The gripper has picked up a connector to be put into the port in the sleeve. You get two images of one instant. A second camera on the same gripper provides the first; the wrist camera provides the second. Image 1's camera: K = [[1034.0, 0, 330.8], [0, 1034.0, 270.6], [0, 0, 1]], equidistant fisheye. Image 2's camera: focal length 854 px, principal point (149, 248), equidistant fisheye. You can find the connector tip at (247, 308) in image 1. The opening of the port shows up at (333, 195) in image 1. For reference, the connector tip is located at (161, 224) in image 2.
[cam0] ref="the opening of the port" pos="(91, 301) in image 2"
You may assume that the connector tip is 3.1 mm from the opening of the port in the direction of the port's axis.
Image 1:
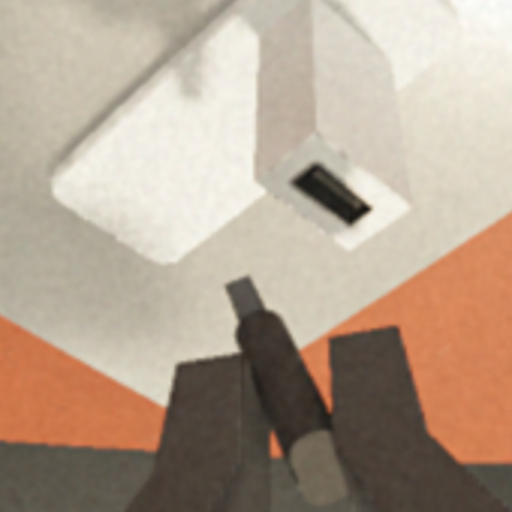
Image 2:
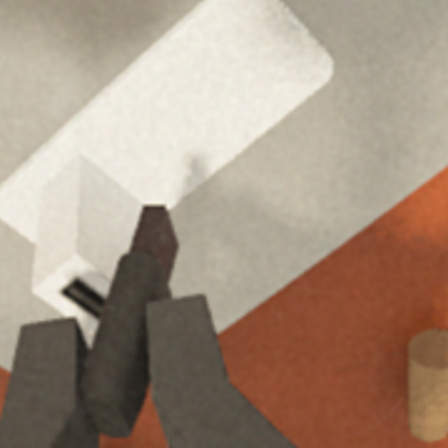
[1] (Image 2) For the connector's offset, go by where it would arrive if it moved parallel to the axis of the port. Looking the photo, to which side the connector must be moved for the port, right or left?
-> Left
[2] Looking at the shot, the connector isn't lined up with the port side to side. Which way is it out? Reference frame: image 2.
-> Right
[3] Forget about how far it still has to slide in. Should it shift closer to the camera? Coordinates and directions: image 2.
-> No
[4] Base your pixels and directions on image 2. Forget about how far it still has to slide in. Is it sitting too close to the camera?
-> Yes
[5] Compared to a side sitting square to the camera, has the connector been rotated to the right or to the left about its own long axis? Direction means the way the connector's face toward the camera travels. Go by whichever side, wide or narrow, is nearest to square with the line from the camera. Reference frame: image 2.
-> left
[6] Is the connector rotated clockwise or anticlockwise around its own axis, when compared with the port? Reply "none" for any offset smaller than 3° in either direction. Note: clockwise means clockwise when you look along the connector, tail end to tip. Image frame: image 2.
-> clockwise
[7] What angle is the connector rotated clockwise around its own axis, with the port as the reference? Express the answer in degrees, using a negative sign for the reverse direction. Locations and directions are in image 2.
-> 32
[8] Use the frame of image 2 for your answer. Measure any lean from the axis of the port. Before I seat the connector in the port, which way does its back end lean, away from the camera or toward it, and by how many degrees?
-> Away from the camera, by 15 degrees.
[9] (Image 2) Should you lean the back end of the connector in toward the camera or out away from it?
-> toward
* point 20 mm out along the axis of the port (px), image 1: (339, 295)
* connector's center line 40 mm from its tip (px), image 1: (321, 467)
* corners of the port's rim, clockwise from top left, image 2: (58, 292), (76, 277), (123, 311), (105, 324)
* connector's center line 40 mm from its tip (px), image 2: (105, 417)
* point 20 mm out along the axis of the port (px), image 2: (90, 373)
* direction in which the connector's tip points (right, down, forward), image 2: [0.23, -0.77, 0.59]
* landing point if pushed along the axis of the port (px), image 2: (160, 215)
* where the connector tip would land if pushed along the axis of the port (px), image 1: (247, 293)
